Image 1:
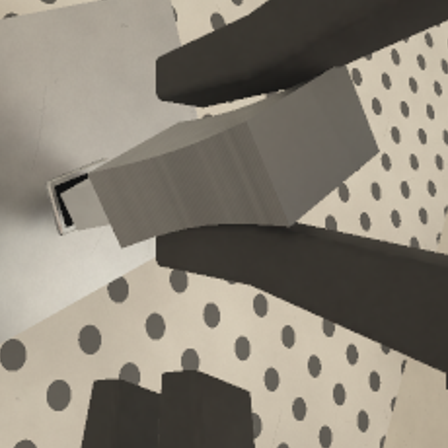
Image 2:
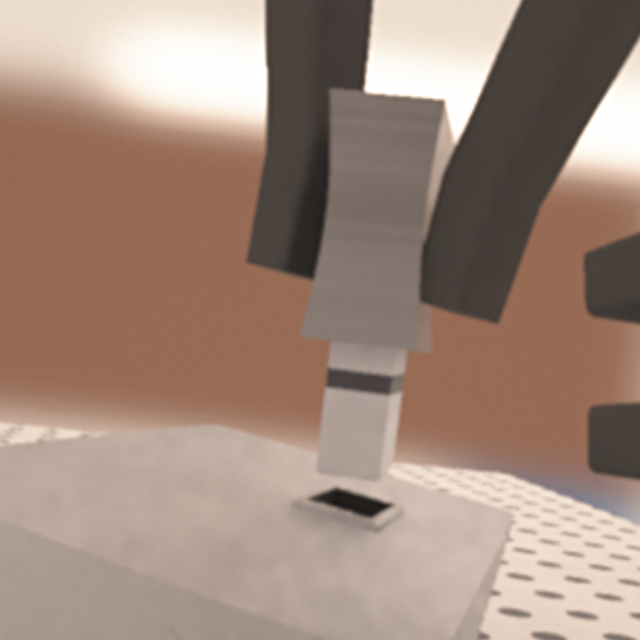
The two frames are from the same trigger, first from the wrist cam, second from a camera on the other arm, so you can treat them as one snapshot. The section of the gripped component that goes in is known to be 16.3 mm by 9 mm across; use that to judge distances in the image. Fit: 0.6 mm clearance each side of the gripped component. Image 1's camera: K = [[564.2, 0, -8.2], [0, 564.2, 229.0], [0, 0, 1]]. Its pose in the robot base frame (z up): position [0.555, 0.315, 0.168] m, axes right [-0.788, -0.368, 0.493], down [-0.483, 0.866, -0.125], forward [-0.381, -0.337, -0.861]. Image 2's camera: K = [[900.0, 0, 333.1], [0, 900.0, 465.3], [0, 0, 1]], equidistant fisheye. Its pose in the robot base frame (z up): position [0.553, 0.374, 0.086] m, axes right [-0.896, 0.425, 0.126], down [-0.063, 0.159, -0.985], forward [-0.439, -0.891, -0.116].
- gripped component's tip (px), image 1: (92, 197)
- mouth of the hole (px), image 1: (86, 195)
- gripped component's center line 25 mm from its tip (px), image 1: (176, 175)
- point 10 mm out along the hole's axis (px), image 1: (117, 193)
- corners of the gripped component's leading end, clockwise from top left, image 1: (60, 194), (107, 167), (122, 201), (76, 229)
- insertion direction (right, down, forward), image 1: [-0.53, 0.00, 0.85]
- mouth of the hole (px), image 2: (352, 501)
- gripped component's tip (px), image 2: (355, 471)
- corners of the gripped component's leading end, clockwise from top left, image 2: (317, 473), (336, 461), (390, 468), (377, 482)
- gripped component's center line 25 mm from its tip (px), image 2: (376, 301)
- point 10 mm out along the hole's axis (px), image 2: (369, 438)
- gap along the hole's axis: 5.1 mm
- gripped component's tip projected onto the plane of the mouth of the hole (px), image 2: (346, 504)
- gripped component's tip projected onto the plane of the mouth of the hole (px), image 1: (77, 199)
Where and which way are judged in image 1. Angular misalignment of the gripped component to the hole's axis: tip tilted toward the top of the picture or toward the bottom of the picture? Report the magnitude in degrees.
7° down
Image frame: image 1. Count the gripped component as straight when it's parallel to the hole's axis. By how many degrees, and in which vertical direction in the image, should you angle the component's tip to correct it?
7° up
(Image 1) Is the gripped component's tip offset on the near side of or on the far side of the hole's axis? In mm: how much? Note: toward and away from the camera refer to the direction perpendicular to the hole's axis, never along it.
3.0 mm to the near side
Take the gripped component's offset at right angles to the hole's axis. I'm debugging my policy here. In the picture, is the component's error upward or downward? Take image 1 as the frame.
Downward
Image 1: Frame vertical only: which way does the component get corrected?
Toward the top
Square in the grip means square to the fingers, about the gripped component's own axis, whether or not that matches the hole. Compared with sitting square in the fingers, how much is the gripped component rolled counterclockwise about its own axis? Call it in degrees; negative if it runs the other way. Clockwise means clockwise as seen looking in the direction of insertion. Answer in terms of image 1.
26
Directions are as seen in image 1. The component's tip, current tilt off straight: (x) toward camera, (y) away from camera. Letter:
y
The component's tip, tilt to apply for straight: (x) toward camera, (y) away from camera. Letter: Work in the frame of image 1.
x
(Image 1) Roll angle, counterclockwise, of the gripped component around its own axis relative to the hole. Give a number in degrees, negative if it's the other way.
6
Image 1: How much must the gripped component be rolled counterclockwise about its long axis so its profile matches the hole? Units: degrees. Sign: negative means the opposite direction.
-6
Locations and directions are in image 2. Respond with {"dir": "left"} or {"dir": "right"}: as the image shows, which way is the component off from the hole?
{"dir": "left"}
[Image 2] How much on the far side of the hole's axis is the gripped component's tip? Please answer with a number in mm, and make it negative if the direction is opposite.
-2.9
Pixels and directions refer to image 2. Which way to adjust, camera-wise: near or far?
Far.
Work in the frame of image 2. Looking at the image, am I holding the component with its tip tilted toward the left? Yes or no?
No
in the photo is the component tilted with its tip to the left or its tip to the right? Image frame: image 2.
right
